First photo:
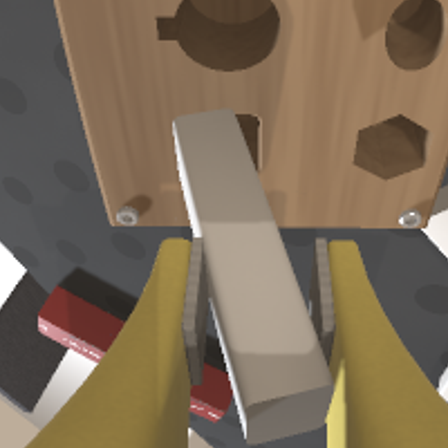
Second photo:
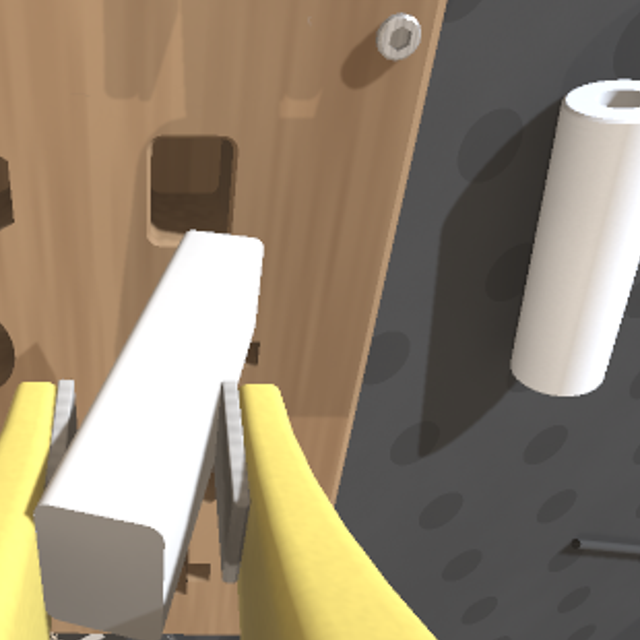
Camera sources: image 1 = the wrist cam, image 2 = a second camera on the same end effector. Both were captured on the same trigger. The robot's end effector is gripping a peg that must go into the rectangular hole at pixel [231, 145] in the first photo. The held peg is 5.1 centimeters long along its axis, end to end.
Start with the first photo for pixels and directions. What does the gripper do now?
Tilt the peg's tail end 15 degrees left, pivoting on its tip. Shift the peg 4.7 mm right and 8.0 mm to the far side. Then slide it straight in.
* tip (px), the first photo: x=205, y=144
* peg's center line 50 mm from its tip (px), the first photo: x=287, y=413
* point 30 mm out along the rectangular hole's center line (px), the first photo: x=224, y=269
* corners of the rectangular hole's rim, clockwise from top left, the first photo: x=201, y=116, x=259, y=116, x=258, y=173, x=206, y=172
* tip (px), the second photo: x=219, y=283
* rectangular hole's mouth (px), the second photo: x=190, y=193
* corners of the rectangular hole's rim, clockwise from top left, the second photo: x=151, y=139, x=234, y=140, x=226, y=243, x=150, y=242
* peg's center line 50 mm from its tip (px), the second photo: x=102, y=571
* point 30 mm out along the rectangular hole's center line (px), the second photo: x=202, y=308
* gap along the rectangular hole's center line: 9.5 mm
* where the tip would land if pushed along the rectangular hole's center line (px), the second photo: x=214, y=251
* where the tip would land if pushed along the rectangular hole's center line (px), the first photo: x=209, y=111

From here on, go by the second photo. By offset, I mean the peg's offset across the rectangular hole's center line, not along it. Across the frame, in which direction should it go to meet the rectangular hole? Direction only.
left

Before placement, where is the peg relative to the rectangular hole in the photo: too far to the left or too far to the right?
It's too far to the right.

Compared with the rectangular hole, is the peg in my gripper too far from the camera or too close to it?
It's too far from the camera.

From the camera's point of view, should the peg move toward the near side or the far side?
Toward the near side.
